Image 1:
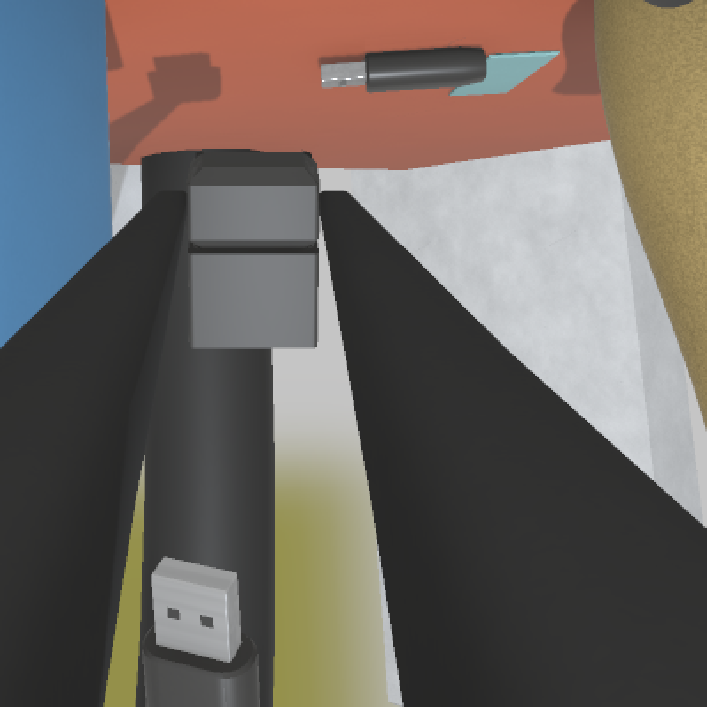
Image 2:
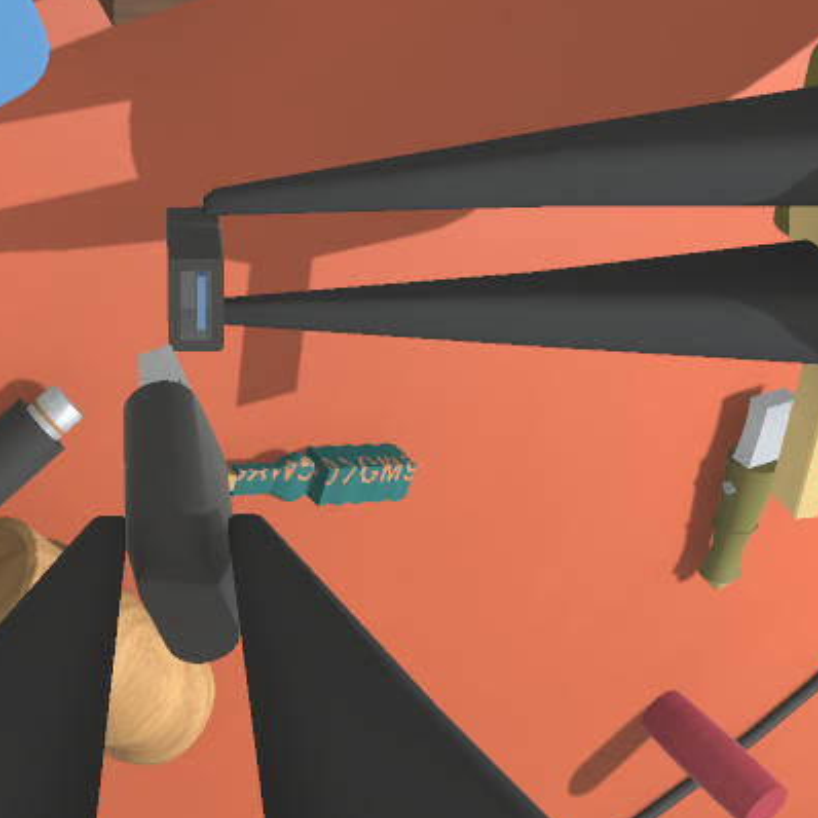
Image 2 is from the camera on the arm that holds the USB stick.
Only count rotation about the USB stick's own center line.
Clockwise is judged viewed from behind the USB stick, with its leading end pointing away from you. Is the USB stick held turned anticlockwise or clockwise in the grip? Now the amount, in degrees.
21° anticlockwise

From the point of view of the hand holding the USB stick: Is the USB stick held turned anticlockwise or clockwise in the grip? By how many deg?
21° anticlockwise

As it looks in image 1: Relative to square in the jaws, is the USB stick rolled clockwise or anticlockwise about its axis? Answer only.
Clockwise

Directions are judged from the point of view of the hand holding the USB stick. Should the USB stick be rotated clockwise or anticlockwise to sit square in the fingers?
Clockwise
